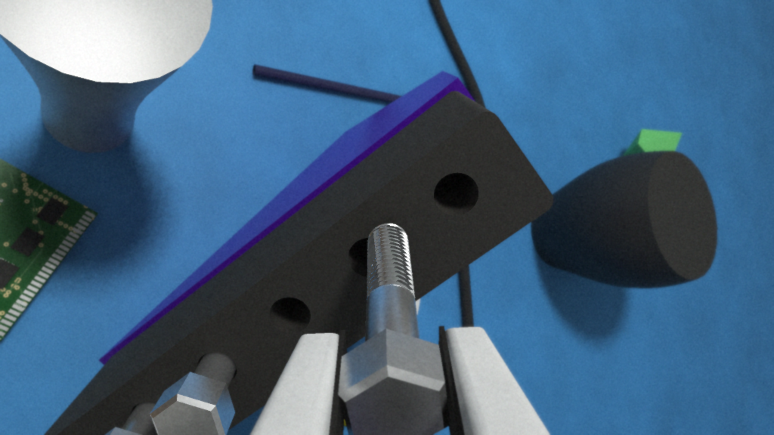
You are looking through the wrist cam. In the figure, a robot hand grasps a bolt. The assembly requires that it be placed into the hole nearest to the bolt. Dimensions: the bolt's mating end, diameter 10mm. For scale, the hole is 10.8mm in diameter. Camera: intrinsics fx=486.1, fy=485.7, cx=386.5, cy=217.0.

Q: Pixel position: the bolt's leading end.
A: (388, 240)
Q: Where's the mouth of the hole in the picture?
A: (369, 257)
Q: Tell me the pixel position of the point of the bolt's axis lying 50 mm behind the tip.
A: (395, 402)
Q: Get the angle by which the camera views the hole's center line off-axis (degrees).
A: 24°
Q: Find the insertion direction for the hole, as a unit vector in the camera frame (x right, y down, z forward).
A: [-0.01, -0.33, 0.94]
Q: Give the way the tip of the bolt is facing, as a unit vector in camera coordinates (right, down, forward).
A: [-0.02, -0.45, 0.89]
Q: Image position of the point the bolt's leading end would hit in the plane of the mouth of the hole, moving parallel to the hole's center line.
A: (388, 236)
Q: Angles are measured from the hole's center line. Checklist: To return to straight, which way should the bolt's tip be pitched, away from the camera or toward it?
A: The tip should be pitched 7° away from the camera.
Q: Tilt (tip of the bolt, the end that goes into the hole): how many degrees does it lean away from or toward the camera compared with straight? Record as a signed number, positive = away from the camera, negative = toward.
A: -7°
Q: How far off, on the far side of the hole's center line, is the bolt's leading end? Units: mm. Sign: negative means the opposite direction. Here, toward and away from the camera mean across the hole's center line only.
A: -5.9
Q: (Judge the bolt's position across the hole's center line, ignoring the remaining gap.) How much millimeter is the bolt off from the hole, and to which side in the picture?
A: 4.6 mm to the right
